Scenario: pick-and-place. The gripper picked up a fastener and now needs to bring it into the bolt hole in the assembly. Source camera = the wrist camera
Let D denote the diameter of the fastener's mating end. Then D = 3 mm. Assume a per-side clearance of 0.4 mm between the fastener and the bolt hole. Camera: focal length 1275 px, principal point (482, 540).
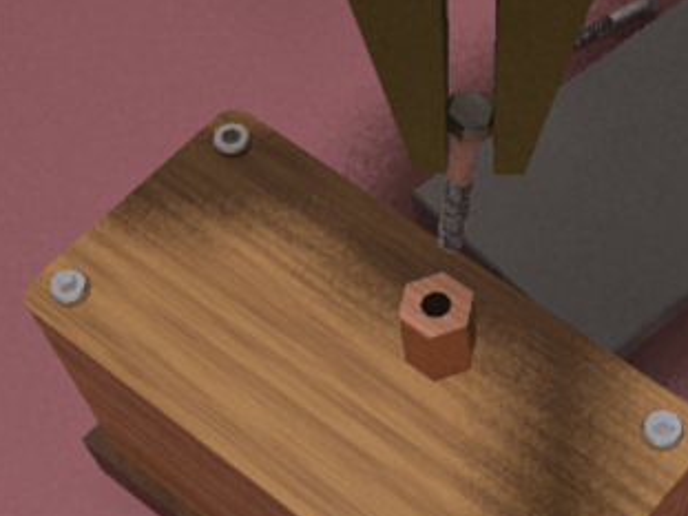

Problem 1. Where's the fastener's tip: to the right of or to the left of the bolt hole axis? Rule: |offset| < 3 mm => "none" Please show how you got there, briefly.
Bottom at (450, 241), bolt hole at (436, 304)
Gap along the axis ≈ 11.8 mm
Pushed straight in, it lands at (454, 300)
Its miss has a component of 19.0 px right
Scale that way ≈ 8.1 px/mm
Offset = 19.0 / 8.1 = 2.3 mm
Answer: none

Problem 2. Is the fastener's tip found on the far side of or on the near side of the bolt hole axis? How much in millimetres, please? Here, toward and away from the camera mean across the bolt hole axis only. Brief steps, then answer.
Bottom at (450, 241), bolt hole at (436, 304)
Gap along the axis ≈ 11.8 mm
Pushed straight in, it lands at (454, 300)
Its miss has a component of 2.6 px to the far side
Scale that way ≈ 6.8 px/mm
Offset = 2.6 / 6.8 = 0.4 mm
Answer: Far side, 0.4 mm

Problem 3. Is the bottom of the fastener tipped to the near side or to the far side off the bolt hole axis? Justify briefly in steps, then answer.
Bottom at (450, 241)
20 mm back along its center line: (468, 127)
If it were straight, that would be at (440, 119)
The difference has a component of 9.7 px to the near side
At about 7.78 px/mm, that's 9.7 / 7.78 = 1.2 mm
Its top leans asin(1.2 / 20) = 3° that way, so its bottom points to the far side
Answer: Far side

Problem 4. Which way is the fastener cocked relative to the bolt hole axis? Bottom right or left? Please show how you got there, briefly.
Bottom at (450, 241)
20 mm back along its center line: (468, 127)
If it were straight, that would be at (440, 119)
The difference has a component of 27.0 px right
At about 9.93 px/mm, that's 27.0 / 9.93 = 2.7 mm
Its top leans asin(2.7 / 20) = 8° that way, so its bottom points left
Answer: Left

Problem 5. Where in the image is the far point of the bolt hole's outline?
(434, 291)

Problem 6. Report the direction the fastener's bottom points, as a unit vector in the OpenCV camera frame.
[-0.11, 0.35, 0.93]

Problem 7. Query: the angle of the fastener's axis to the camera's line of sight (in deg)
34°

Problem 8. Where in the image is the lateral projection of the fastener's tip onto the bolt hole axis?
(430, 246)
